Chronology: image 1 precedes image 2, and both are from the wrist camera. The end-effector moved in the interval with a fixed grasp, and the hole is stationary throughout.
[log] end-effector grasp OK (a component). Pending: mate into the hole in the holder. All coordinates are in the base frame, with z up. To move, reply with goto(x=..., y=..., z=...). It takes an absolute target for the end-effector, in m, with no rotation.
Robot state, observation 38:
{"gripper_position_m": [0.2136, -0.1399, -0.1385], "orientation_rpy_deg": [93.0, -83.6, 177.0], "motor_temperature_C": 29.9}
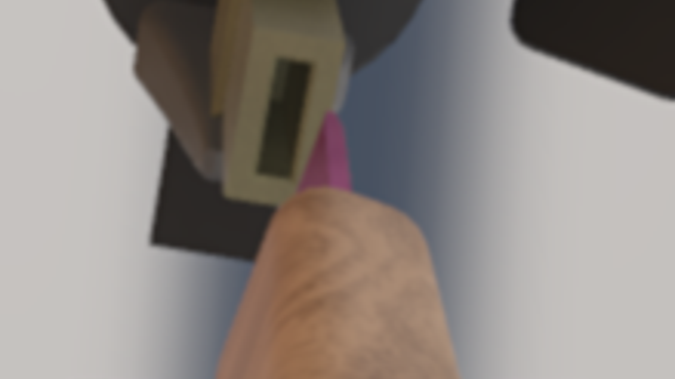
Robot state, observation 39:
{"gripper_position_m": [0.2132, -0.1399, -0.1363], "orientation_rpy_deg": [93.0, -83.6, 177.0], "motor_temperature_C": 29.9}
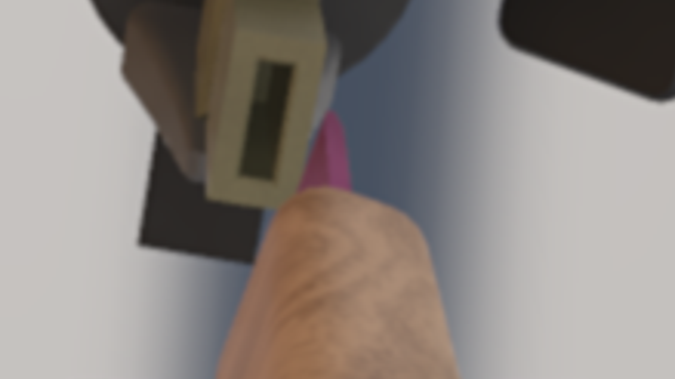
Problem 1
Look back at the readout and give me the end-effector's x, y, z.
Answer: [0.2132, -0.1399, -0.1363]
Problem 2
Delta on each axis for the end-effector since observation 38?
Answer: [-0.0004, 0.0000, 0.0022]
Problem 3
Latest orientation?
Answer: [93.0, -83.6, 177.0]
